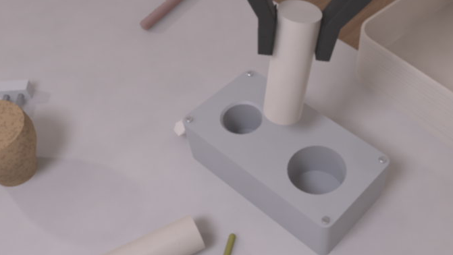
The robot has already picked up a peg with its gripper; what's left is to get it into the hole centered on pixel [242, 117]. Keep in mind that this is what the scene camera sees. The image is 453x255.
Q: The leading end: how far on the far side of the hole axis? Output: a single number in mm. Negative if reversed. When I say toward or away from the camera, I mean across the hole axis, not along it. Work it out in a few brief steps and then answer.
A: Leading end at [282, 112], hole at [242, 117]
Gap along the axis ≈ 26.2 mm
Pushed straight in, it lands at [283, 135]
Its miss has a component of 21.3 px closer to the camera
Scale that way ≈ 1.01 px/mm
Offset = 21.3 / 1.01 = 21.1 mm
Final answer: -21.1
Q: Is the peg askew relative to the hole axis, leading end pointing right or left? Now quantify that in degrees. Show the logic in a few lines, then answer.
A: Leading end at [282, 112]
50 mm back along its center line: [292, 53]
If it were straight, that would be at [280, 59]
The difference has a component of 13.5 px right
At about 1.57 px/mm, that's 13.5 / 1.57 = 8.6 mm
Its back end leans asin(8.6 / 50) = 10° that way, so its leading end points left
Final answer: 10 deg left
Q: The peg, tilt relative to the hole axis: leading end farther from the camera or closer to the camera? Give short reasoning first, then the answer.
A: Leading end at [282, 112]
50 mm back along its center line: [292, 53]
If it were straight, that would be at [280, 59]
The difference has a component of 6.6 px farther from the camera
At about 1.08 px/mm, that's 6.6 / 1.08 = 6.1 mm
Its back end leans asin(6.1 / 50) = 7° that way, so its leading end points closer to the camera
Final answer: Closer
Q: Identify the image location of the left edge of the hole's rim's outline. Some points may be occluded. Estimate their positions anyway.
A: [222, 118]
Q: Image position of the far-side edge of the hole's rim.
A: [241, 102]
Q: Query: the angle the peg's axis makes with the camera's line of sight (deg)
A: 50
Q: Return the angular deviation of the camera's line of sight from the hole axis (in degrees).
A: 41
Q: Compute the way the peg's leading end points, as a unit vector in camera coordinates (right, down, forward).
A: [-0.19, 0.69, 0.70]
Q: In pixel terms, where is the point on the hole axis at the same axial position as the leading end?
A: [239, 93]
